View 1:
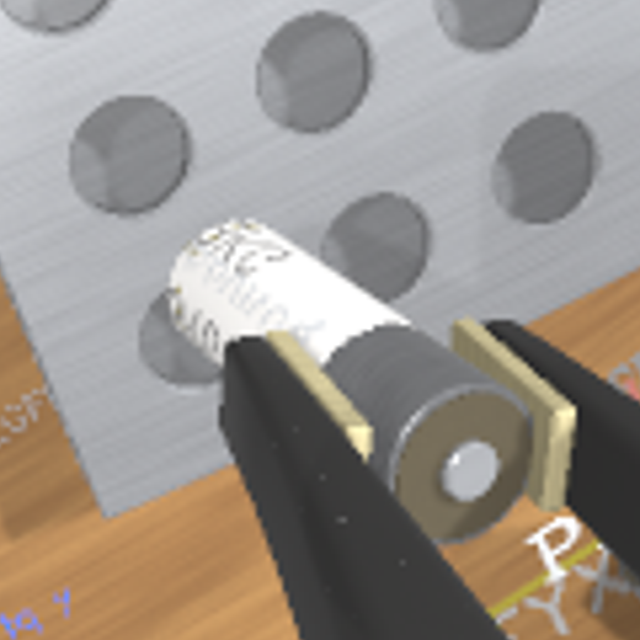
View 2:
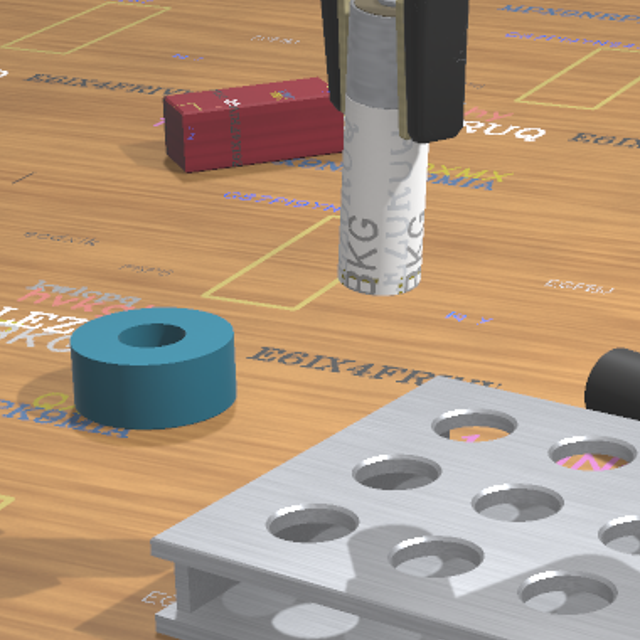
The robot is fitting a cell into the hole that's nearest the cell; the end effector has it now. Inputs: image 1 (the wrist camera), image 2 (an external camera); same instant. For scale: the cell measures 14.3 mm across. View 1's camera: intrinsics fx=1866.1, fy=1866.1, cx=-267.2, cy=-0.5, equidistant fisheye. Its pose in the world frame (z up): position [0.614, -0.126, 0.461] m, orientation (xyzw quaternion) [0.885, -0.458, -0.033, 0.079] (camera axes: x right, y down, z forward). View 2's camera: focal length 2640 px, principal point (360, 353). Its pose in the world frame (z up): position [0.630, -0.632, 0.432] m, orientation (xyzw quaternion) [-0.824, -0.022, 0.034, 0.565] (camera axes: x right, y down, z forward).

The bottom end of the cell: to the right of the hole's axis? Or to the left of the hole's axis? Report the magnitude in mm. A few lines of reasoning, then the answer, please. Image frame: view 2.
Tip at (378, 279), hole at (396, 472)
Gap along the axis ≈ 37.8 mm
Pushed straight in, it lands at (385, 481)
Its miss has a component of 11.9 px to the left
Scale that way ≈ 5.63 px/mm
Offset = 11.9 / 5.63 = 2.1 mm
So: 2.1 mm left
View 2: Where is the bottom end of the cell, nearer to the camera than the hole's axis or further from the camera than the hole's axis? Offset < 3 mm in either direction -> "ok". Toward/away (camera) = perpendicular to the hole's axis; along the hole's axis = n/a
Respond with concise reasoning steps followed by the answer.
View 2: tip at (378, 279), hole at (396, 472)
View 1: tip at (230, 285), hole at (132, 159)
Let g be the gap along the axis, d the offset away from view 2's camera, and s the offset to the right in view 2
s ≈ -2.1 mm
In view 2 it looks 33.1 mm out along the axis: 0.92 g + 0.4 d = 33.1
In view 1 it looks 16.7 mm out along the axis: 0.34 g - 0.9 d - 0.27 s = 16.7
Solving: g = 37.6 mm, d = -3.7 mm
So: Nearer
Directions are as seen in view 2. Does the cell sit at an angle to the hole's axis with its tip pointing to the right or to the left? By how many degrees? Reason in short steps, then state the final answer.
Tip at (378, 279)
30 mm back along its center line: (387, 116)
If it were straight, that would be at (373, 110)
The difference has a component of 13.5 px to the right
At about 5.98 px/mm, that's 13.5 / 5.98 = 2.3 mm
Its back end leans asin(2.3 / 30) = 4° that way, so its tip points to the left
So: 4 deg left
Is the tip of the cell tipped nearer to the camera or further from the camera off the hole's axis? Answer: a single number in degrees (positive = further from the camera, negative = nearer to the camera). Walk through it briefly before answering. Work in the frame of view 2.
If it were straight, the cell would be seen about 71° from end-on
It's seen about 65° from end-on
Its back end leans 71 - 65 = 6° nearer to the camera, so its tip points further from the camera
So: 6
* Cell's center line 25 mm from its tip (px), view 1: (334, 365)
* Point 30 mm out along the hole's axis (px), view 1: (193, 229)
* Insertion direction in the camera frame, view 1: [-0.01, -0.17, 0.99]
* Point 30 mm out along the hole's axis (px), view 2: (392, 314)
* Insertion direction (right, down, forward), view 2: [0.03, 0.93, 0.36]
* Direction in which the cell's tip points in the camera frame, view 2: [-0.04, 0.89, 0.45]
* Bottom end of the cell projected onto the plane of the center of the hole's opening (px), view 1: (148, 188)
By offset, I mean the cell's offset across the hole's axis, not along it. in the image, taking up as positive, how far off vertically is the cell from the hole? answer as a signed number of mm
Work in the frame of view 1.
-3.8 mm
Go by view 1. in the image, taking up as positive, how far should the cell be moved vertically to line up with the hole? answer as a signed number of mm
+3.8 mm
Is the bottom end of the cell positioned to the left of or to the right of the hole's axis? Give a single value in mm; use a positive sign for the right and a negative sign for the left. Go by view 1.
2.2
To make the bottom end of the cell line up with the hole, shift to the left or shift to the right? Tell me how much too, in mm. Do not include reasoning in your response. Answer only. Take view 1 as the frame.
2.2 mm left
